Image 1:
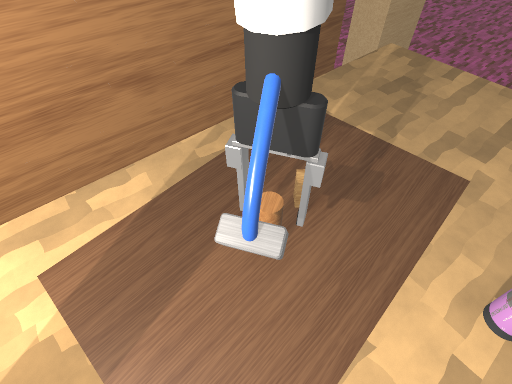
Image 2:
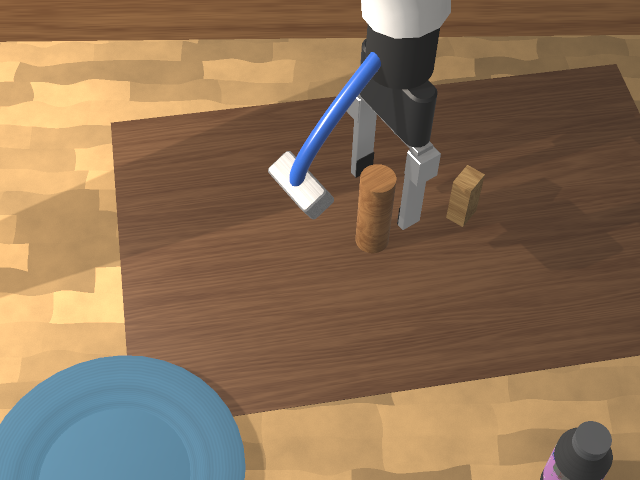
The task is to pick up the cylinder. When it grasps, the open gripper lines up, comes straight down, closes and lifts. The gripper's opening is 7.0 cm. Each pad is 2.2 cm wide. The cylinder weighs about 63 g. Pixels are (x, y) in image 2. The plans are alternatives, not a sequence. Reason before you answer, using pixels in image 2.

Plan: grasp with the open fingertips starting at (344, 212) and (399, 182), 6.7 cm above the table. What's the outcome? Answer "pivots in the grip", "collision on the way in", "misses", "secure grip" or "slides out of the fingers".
Way in: clear.
The fingers overlap it by 3.8 cm from their tips.
Width at the pads: 3.4 cm
Once gripped, the pads press on it head-on.
Weight: about 63 g
Center of mass: (375, 210), 0.8 cm horizontally from the middle of where it's gripped
The pads can hold that.
Answer: secure grip

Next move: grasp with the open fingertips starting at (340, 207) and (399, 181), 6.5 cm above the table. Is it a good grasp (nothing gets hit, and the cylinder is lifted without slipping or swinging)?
Way in: clear.
The fingers overlap it by 4.0 cm from their tips.
Width at the pads: 3.4 cm
Once gripped, the pads press on it about 5° from head-on.
Weight: about 63 g
Center of mass: (375, 210), 1.1 cm horizontally from the middle of where it's gripped
The pads can hold that.
Answer: Yes.

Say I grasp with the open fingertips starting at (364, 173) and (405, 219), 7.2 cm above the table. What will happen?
Way in: clear.
The fingers overlap it by 3.3 cm from their tips.
Width at the pads: 3.5 cm
Once gripped, the pads press on it head-on.
Weight: about 63 g
Center of mass: (375, 210), 0.9 cm horizontally from the middle of where it's gripped
The pads can hold that.
Answer: It's held firmly, and lifts cleanly.

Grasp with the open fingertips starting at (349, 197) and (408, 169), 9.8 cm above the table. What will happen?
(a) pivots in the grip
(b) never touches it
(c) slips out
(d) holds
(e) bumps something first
Way in: clear.
The fingers overlap it by 0.7 cm from their tips.
Width at the pads: 3.4 cm
Once gripped, the pads press on it head-on.
Weight: about 63 g
Center of mass: (375, 210), 0.2 cm horizontally from the middle of where it's gripped
The pads can hold that.
Answer: d

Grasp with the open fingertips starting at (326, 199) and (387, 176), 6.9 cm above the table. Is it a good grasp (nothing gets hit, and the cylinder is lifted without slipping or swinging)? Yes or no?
Way in: clear.
The fingers overlap it by 3.6 cm from their tips.
They meet a corner or a slope.
That's too steep for friction to hold.
Answer: No

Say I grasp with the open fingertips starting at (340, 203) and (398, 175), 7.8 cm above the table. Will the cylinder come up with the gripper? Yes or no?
Way in: clear.
The fingers overlap it by 2.7 cm from their tips.
Width at the pads: 3.4 cm
Once gripped, the pads press on it head-on.
Weight: about 63 g
Center of mass: (375, 210), 1.0 cm horizontally from the middle of where it's gripped
The pads can hold that.
Answer: Yes

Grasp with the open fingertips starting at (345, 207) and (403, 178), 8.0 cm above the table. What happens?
Way in: clear.
The fingers overlap it by 2.5 cm from their tips.
Width at the pads: 3.5 cm
Once gripped, the pads press on it head-on.
Weight: about 63 g
Center of mass: (375, 210), 0.2 cm horizontally from the middle of where it's gripped
The pads can hold that.
Answer: It's held firmly, and lifts cleanly.
